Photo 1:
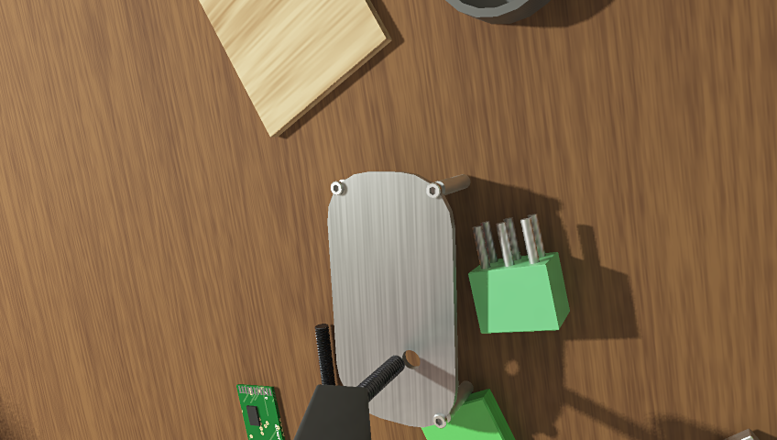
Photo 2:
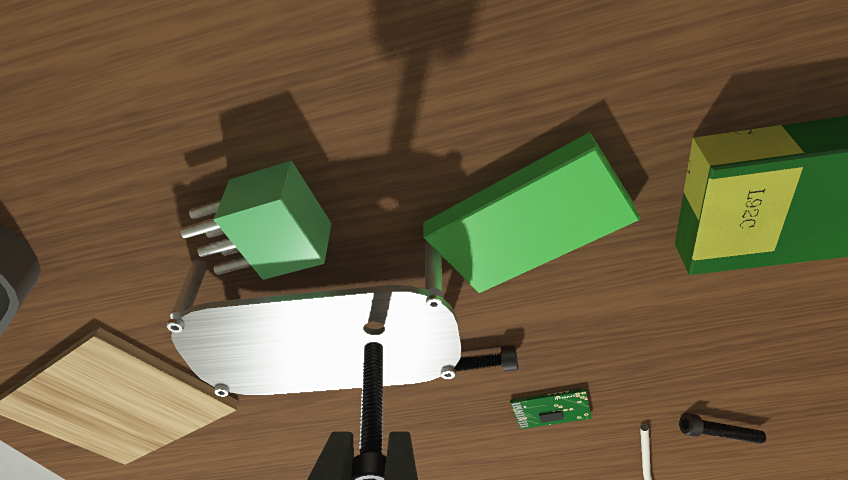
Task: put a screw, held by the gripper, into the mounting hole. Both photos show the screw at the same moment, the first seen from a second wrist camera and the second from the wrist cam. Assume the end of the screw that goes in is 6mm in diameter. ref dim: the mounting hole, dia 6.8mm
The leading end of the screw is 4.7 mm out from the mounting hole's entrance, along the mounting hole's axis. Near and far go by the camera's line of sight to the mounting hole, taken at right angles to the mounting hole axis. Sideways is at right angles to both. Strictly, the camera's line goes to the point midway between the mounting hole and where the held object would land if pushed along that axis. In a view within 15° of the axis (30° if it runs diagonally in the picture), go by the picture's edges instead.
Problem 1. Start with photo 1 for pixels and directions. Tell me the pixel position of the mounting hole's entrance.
(411, 359)
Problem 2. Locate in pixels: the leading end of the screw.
(397, 362)
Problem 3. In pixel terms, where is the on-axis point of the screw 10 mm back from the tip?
(382, 376)
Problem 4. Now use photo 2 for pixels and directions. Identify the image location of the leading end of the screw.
(373, 346)
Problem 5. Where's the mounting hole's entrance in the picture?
(374, 328)
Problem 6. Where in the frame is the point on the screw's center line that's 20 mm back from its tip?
(372, 408)
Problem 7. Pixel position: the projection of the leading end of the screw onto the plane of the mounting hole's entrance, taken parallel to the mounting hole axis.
(374, 334)
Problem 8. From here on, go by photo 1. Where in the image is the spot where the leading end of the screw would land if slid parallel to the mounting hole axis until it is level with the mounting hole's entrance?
(404, 357)
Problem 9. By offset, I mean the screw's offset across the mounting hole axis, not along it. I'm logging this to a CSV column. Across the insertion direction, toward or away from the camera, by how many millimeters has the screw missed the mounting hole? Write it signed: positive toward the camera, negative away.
-1.6
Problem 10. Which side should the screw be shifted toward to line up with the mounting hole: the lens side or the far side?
the lens side
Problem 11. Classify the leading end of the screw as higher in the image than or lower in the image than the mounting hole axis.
higher
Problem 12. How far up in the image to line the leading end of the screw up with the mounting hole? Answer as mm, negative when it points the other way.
-2.1
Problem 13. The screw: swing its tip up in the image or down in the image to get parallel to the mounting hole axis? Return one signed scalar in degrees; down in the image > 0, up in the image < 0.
0.7
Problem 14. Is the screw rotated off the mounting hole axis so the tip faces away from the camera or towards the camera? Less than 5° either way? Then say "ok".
ok
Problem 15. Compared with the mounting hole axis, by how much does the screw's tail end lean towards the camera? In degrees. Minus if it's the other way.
-2.4
